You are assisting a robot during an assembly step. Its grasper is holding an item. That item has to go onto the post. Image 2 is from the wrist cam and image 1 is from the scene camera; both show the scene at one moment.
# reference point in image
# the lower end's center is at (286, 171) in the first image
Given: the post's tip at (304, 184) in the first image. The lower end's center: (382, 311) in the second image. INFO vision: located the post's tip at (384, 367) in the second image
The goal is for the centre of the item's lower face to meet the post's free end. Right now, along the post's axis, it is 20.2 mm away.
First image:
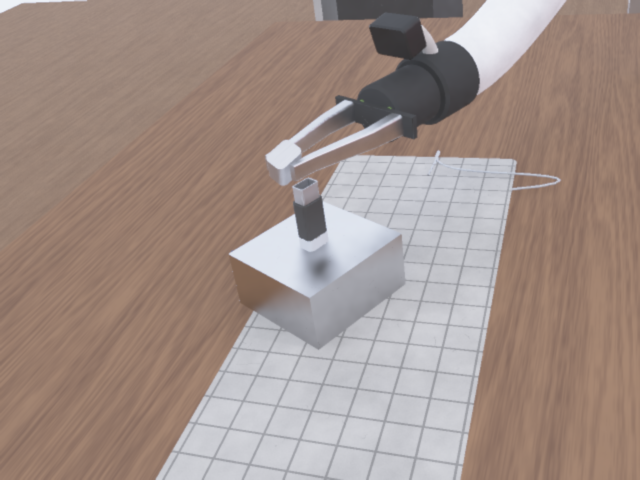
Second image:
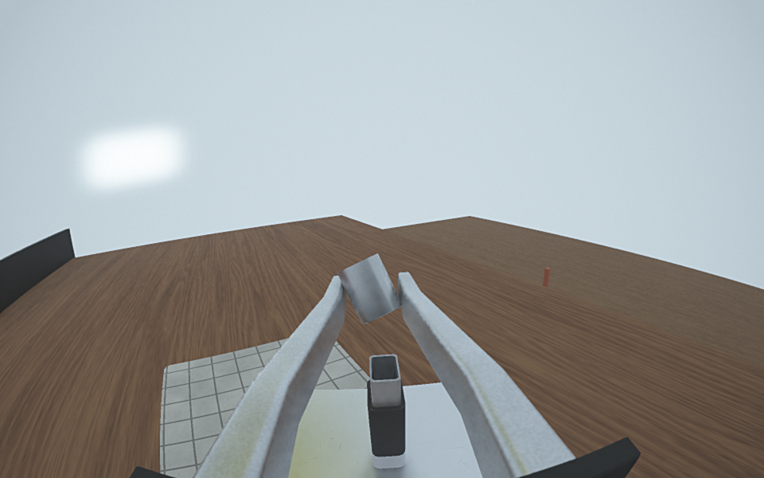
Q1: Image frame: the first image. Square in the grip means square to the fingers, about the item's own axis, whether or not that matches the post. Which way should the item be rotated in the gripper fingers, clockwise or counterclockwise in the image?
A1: Counterclockwise
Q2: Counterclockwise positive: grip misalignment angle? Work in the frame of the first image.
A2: -3.7°
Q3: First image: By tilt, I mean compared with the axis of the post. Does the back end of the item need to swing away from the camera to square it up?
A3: Yes
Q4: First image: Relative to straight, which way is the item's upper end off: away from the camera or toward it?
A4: Its upper end is off toward the camera.
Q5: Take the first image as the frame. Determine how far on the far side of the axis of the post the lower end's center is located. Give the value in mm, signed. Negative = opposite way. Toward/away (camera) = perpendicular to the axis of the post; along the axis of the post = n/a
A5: -9.9
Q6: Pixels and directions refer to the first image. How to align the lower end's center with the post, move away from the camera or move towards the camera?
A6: away
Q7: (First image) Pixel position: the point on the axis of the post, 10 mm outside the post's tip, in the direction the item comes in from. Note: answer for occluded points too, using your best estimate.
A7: (303, 173)
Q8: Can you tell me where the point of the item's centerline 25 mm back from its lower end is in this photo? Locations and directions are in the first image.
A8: (283, 154)
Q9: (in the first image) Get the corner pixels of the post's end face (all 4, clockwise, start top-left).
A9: (291, 186), (308, 177), (318, 181), (301, 190)
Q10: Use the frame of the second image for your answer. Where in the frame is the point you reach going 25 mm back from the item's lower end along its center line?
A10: (358, 263)
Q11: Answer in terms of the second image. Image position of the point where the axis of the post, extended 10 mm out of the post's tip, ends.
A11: (383, 349)
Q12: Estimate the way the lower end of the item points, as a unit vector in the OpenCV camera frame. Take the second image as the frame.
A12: [0.44, 0.90, -0.05]
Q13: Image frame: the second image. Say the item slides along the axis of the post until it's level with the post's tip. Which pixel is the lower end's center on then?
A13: (383, 346)
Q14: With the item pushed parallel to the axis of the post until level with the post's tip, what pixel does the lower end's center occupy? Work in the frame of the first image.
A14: (290, 192)
